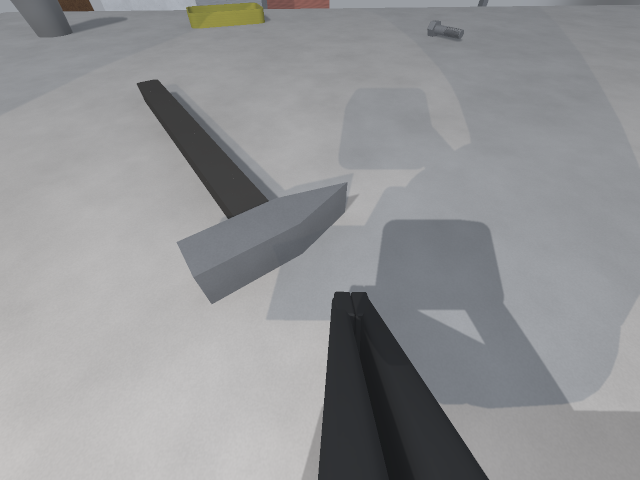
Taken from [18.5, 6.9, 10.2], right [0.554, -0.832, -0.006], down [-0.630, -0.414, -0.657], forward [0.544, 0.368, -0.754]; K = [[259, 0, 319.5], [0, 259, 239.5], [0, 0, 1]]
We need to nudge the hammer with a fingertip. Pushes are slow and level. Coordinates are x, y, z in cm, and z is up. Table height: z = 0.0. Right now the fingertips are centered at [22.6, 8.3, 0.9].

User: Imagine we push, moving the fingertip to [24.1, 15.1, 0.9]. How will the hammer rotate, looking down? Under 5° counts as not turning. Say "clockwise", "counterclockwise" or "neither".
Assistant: neither
